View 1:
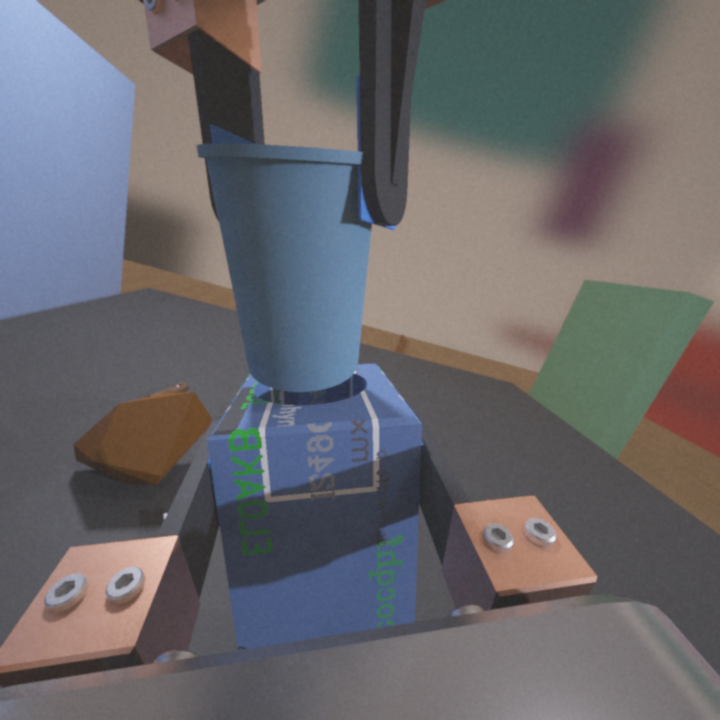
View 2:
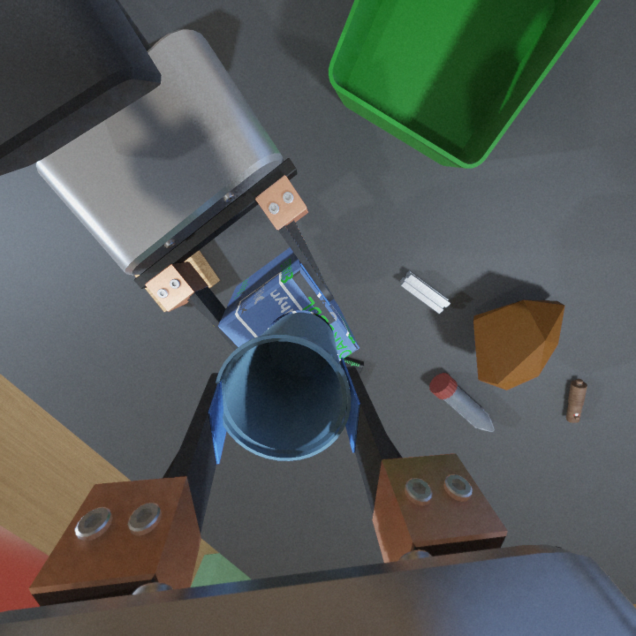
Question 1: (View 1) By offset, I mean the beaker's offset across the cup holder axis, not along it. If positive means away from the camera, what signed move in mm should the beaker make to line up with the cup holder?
+2 mm
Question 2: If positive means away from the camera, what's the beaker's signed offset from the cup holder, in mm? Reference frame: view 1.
-2 mm
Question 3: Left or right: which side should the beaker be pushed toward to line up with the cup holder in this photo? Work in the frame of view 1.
right
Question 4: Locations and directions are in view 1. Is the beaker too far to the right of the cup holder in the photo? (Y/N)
N
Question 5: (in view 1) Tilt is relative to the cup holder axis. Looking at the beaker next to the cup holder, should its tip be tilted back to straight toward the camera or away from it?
Its tip should be tilted back toward the camera.
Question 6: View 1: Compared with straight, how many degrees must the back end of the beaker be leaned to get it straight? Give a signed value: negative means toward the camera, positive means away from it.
+15°
